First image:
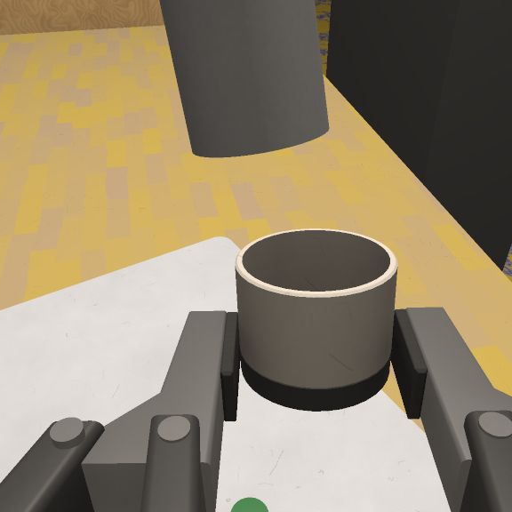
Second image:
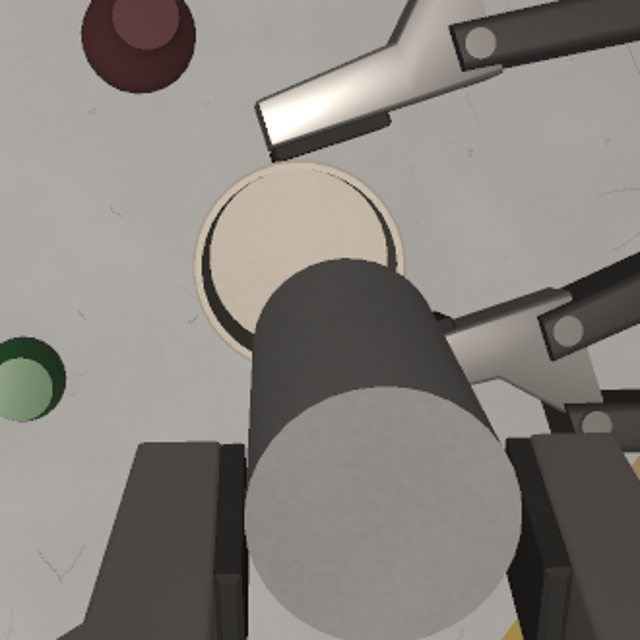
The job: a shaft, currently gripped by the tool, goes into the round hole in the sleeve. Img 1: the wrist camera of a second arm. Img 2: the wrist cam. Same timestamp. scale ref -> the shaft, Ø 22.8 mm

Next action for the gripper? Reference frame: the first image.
Swing the shaft's rear end 8 deg right, pivoting on its tip. Move the shaft 9.4 mm right and 3.1 mm to the far side. Then push it straight in.
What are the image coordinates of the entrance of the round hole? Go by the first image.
(315, 257)
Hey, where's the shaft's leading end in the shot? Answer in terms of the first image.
(260, 138)
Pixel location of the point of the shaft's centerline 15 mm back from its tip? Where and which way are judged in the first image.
(243, 42)
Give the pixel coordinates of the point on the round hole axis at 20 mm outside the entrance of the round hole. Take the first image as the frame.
(316, 150)
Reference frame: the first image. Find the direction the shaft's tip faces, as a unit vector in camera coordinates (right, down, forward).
[0.17, 0.90, 0.39]
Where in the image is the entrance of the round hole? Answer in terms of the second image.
(299, 267)
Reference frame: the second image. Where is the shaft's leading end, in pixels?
(346, 349)
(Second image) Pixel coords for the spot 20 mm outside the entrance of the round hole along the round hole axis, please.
(300, 280)
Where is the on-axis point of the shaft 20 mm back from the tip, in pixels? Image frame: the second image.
(357, 402)
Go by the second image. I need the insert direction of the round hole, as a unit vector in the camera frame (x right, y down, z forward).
[0.02, -0.11, 0.99]
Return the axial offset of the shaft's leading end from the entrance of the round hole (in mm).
23.0
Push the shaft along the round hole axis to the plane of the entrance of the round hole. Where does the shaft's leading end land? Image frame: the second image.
(338, 325)
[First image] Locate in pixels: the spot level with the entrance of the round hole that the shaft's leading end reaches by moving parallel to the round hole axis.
(264, 264)
